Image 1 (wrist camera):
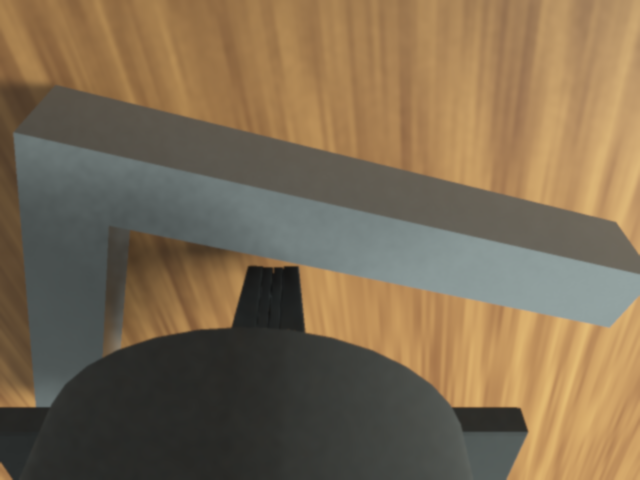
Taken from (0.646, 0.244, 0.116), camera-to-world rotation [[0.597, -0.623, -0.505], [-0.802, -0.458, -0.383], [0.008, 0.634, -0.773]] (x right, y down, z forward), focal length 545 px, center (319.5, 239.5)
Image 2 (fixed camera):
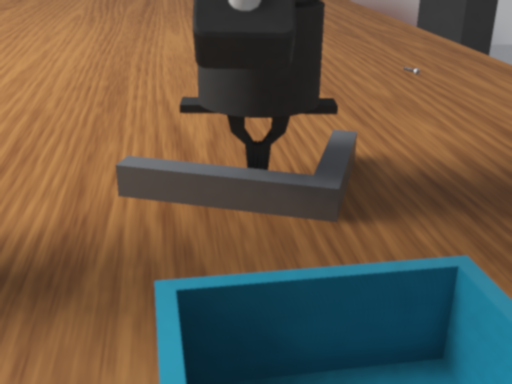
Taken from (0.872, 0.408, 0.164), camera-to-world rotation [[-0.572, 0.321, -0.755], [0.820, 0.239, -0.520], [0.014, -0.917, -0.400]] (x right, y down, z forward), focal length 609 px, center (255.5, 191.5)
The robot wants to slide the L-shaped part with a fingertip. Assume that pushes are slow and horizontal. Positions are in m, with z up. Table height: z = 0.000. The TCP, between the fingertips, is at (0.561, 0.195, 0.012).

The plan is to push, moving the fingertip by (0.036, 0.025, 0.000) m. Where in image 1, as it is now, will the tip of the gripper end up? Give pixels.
(270, 129)

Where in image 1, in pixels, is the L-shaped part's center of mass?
(232, 263)

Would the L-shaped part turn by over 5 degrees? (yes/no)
yes

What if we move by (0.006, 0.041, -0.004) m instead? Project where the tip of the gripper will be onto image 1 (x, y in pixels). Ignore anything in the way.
(143, 175)

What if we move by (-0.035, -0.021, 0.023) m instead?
(263, 445)

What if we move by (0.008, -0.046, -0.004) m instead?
(420, 321)
